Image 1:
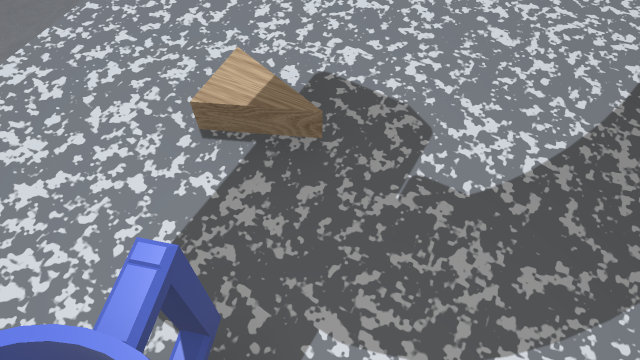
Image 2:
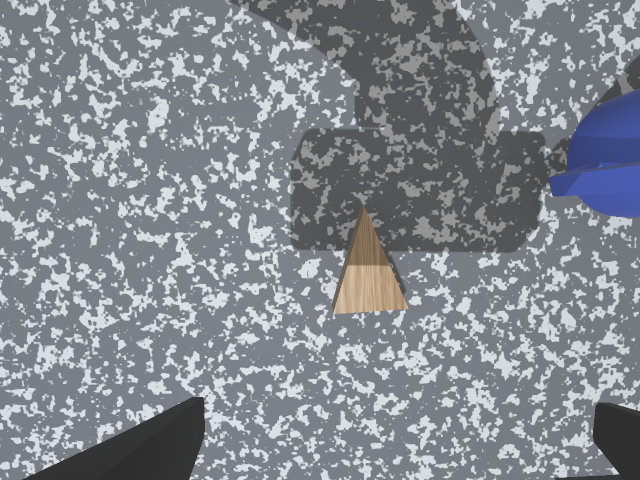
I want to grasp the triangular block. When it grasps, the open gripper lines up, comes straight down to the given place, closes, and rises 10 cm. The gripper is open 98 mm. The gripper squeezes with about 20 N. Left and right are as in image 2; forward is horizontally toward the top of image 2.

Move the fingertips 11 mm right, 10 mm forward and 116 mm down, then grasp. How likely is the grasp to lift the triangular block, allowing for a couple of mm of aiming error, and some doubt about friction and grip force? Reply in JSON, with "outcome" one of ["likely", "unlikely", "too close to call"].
{"outcome": "too close to call"}

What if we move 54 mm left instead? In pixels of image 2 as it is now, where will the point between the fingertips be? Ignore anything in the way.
(185, 417)

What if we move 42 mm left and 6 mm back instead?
(231, 439)

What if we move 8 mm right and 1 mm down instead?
(427, 414)

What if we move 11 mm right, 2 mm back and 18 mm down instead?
(421, 386)

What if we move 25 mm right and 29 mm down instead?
(450, 362)

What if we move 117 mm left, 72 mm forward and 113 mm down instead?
(154, 175)

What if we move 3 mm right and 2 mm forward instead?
(409, 412)
